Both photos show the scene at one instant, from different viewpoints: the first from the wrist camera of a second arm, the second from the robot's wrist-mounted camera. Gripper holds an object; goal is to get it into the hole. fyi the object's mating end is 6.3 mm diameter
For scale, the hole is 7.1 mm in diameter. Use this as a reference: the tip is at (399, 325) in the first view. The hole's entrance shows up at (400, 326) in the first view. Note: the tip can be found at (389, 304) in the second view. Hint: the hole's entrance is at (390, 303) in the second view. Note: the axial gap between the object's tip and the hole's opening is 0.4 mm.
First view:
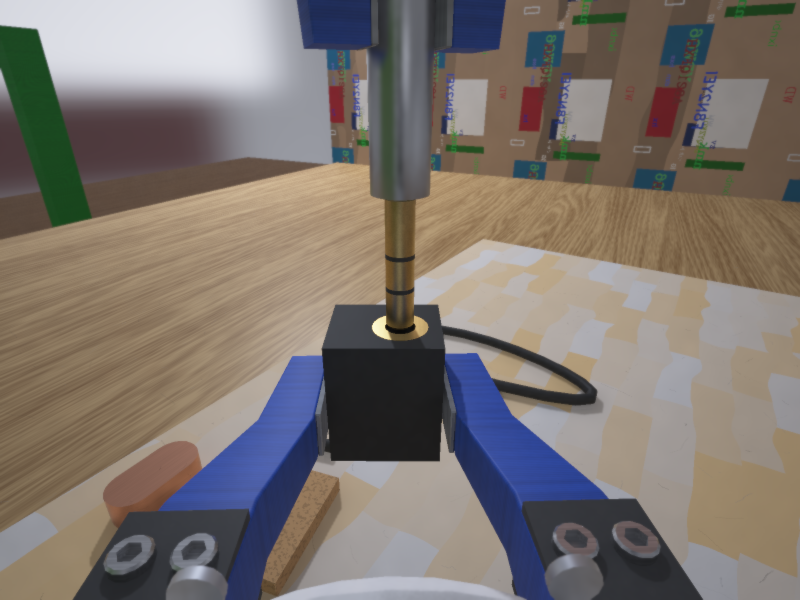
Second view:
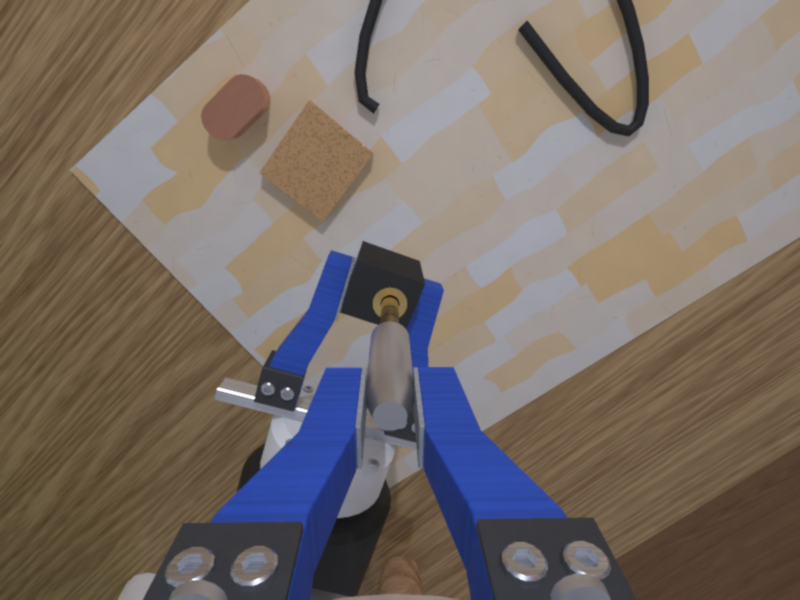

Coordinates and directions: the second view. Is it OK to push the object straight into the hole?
Yes. It's lined up and straight, so slide it straight in.
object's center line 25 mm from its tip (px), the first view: (400, 218)
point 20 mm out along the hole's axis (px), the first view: (400, 243)
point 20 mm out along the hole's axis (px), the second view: (390, 325)
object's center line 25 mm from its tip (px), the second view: (389, 332)
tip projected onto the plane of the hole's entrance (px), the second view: (389, 304)
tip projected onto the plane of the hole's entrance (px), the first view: (399, 326)
